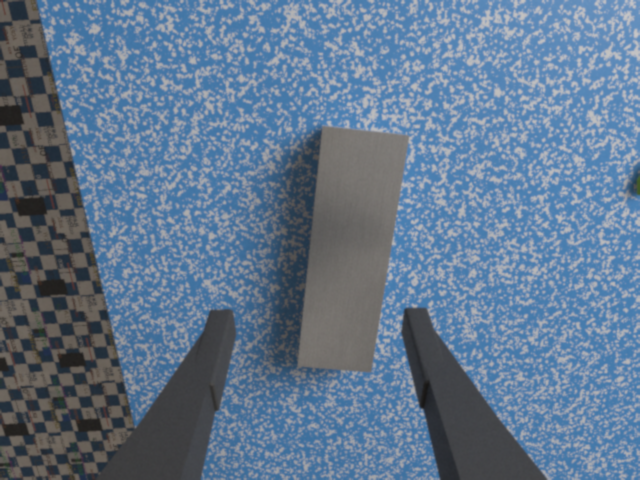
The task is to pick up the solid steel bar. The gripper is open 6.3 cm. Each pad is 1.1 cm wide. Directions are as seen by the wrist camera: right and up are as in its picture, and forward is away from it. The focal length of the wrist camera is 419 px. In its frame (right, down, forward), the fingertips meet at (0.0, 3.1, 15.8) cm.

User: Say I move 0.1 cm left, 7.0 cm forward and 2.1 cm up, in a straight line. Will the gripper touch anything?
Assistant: Yes

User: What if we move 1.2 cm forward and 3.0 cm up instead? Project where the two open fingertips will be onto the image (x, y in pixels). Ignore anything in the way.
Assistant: (241, 241) and (396, 240)

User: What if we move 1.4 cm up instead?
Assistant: (235, 285) and (402, 283)

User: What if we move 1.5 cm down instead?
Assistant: (235, 362) and (402, 361)

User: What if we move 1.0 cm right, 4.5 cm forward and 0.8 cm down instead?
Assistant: (273, 320) and (403, 318)

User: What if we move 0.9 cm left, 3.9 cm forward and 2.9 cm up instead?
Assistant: (231, 244) and (365, 243)

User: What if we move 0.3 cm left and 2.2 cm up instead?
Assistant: (226, 262) and (393, 261)
